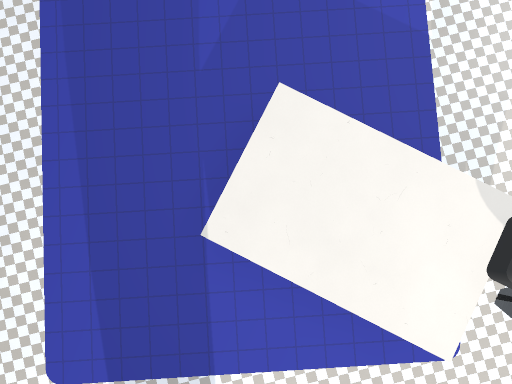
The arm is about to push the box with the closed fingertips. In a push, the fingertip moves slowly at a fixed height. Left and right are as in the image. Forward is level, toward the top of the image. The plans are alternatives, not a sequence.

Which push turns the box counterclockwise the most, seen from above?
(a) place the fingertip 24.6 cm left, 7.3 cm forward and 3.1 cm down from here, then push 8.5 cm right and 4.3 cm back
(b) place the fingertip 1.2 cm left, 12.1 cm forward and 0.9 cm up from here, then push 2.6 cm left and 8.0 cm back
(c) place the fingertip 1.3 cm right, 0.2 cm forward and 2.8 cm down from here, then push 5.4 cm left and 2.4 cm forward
(a)

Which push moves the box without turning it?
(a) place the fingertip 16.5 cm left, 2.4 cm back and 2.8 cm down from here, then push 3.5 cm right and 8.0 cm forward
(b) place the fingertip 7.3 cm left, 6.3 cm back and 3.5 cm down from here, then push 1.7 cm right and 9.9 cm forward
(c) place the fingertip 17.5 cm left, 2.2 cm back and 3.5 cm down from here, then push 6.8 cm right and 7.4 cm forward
(c)

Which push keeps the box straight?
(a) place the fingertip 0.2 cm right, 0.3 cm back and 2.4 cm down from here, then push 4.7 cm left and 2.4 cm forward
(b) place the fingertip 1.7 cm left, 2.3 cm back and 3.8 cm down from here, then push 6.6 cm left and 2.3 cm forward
(a)

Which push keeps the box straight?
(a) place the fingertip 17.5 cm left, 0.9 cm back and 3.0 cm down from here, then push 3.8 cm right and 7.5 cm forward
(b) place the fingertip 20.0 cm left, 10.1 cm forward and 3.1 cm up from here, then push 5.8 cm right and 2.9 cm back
(b)

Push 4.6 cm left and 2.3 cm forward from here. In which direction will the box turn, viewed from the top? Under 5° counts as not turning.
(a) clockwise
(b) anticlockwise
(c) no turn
c

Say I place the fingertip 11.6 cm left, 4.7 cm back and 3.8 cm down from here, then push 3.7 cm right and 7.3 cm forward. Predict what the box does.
It slides, and turns counterclockwise by about 25° (seen from above).

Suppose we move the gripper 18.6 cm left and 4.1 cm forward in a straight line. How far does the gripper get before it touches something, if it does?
About 2.7 cm

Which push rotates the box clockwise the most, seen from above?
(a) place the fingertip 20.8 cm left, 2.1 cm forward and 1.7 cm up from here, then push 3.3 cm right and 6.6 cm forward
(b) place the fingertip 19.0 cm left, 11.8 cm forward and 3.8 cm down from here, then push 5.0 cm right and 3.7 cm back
(a)

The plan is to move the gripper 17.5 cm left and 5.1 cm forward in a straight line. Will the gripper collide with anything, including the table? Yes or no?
Yes
